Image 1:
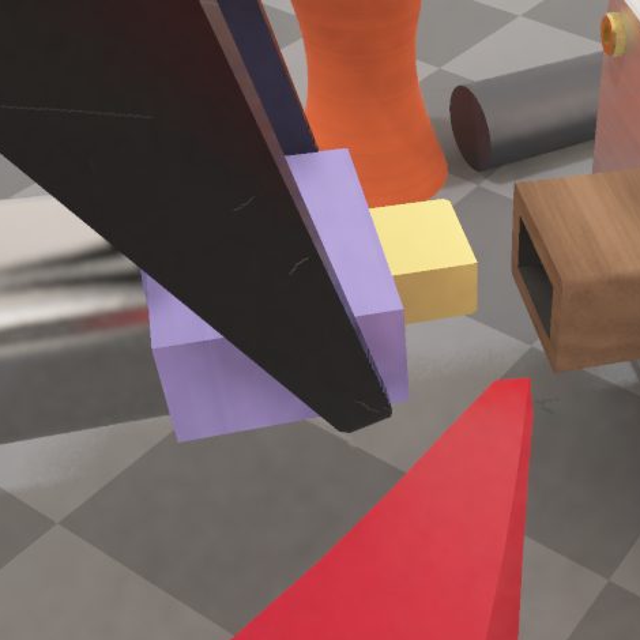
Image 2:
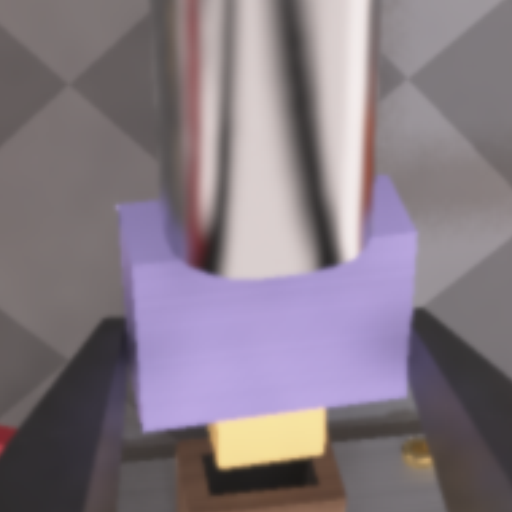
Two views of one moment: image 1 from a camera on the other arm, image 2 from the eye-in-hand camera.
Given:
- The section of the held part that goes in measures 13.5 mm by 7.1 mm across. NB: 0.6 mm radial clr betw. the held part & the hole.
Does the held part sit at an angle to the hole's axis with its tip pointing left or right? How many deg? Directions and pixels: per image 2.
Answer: right, 1°
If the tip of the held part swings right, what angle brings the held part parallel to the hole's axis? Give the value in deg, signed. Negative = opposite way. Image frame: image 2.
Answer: -1
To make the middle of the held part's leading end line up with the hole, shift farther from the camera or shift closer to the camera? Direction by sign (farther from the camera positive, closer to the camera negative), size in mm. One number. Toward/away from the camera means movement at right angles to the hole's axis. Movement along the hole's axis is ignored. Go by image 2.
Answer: 5.0
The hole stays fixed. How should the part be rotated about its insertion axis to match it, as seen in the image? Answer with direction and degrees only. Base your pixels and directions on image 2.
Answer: clockwise 2 degrees
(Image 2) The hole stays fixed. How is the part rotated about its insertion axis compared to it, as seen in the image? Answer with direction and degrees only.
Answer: counterclockwise 2 degrees
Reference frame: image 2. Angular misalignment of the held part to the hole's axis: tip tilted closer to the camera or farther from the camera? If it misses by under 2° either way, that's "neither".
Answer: neither
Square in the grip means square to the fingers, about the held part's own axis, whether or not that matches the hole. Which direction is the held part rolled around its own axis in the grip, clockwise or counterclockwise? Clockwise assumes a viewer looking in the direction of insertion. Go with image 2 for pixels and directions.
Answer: counterclockwise
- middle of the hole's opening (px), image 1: (534, 276)
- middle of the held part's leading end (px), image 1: (463, 254)
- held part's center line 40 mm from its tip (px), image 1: (102, 307)
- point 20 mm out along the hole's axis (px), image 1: (372, 299)
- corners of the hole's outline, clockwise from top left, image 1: (519, 214), (553, 287), (549, 340), (517, 267)
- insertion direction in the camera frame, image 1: [0.96, -0.16, 0.25]
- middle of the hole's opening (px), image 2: (259, 469)
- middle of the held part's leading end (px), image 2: (265, 443)
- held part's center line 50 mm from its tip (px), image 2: (264, 97)
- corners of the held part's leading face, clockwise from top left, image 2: (211, 433), (309, 420), (320, 454), (221, 468)
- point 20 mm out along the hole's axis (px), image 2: (262, 351)
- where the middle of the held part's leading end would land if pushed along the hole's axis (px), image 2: (264, 495)
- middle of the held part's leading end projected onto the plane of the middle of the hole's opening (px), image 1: (536, 244)
